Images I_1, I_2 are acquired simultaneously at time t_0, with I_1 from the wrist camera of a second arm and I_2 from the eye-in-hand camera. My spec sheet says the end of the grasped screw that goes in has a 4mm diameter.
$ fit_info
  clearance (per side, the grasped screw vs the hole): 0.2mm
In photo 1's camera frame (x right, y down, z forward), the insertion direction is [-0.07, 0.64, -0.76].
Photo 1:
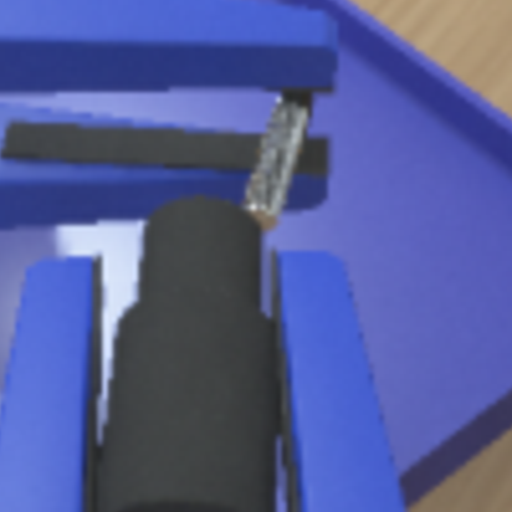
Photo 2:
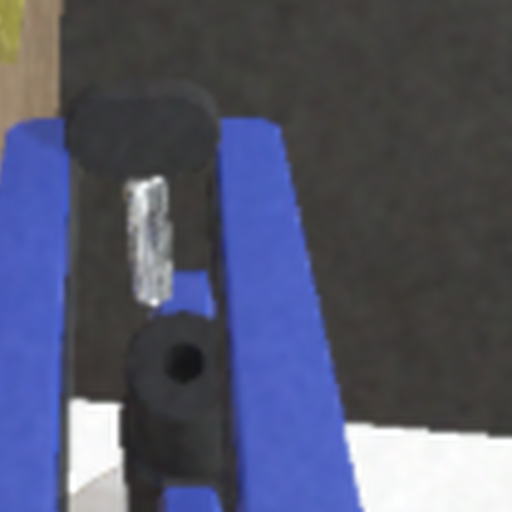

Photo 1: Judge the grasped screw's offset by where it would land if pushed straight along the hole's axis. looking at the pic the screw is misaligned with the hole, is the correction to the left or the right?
to the left
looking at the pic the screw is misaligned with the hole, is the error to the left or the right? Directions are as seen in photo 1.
to the right
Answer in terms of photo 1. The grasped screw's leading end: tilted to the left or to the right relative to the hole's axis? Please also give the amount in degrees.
Left, 11°
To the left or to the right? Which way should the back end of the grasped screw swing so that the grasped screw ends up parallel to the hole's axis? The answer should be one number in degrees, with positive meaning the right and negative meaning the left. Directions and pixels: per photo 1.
-11
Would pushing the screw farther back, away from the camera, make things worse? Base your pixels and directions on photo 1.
Yes
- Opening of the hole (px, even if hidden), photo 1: (203, 234)
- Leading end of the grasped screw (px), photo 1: (258, 220)
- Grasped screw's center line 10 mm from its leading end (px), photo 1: (279, 150)
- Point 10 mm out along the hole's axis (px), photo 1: (208, 159)
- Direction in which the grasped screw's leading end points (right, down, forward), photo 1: [-0.27, 0.62, -0.73]
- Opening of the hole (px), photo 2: (183, 362)
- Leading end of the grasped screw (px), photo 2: (153, 291)
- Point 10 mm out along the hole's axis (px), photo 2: (179, 307)
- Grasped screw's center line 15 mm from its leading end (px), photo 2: (145, 177)
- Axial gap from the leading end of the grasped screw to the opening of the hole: 4.4 mm
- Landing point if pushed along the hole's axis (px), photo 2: (155, 315)
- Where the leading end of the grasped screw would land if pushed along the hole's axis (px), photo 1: (257, 254)
